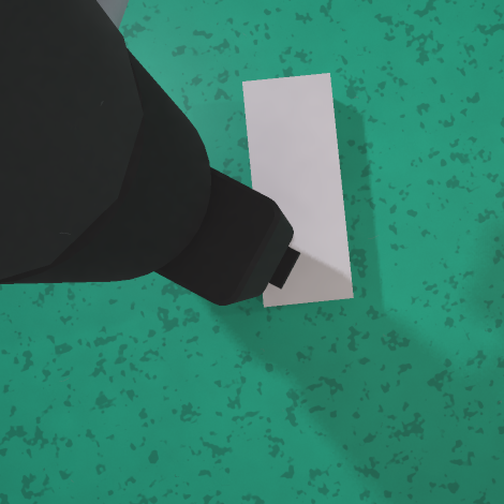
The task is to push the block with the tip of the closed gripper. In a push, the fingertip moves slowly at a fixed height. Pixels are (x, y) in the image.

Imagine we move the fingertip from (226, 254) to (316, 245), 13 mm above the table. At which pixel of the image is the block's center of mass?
(299, 194)

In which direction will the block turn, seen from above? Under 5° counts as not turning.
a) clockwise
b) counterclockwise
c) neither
b
